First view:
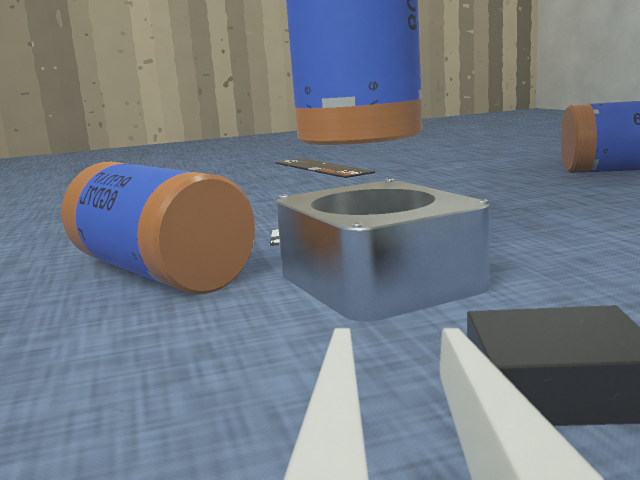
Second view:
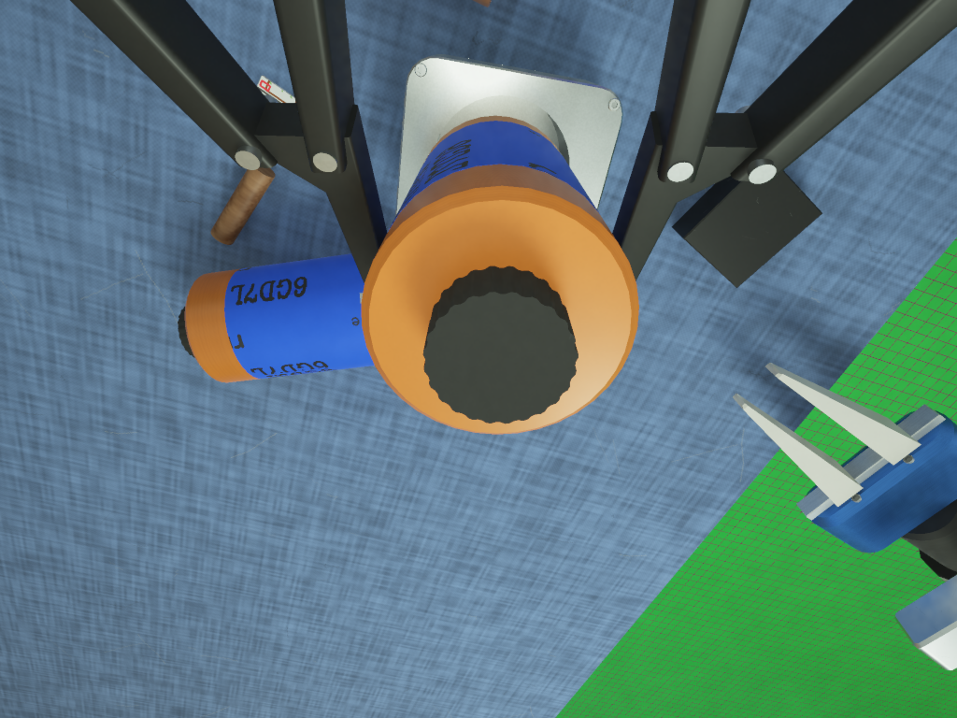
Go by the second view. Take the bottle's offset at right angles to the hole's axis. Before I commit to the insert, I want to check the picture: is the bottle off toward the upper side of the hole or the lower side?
It's off toward the lower side in the picture.
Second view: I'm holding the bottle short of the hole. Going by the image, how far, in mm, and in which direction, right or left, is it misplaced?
3.3 mm, left
